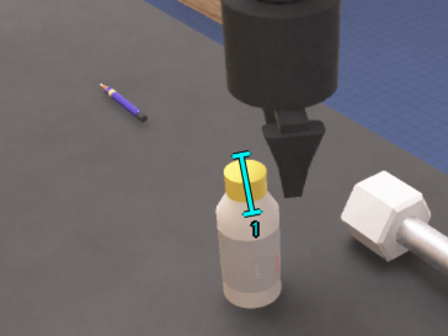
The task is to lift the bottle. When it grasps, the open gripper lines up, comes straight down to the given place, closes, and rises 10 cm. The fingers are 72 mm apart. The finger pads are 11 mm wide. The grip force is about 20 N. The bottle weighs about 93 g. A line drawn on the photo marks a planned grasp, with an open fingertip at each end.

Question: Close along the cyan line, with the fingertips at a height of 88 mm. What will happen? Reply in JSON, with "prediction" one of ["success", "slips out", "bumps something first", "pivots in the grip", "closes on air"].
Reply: {"prediction": "success"}
